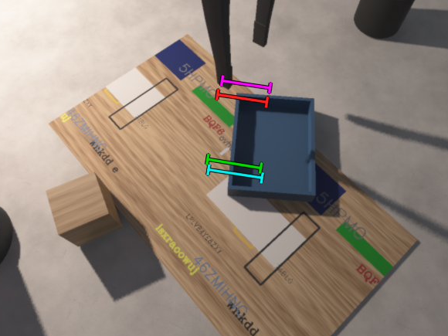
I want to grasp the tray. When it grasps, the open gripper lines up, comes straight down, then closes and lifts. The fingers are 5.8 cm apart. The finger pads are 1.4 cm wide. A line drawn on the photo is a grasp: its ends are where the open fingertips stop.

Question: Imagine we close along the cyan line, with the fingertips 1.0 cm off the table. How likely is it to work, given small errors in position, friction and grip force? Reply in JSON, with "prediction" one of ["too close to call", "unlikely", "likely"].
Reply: {"prediction": "likely"}
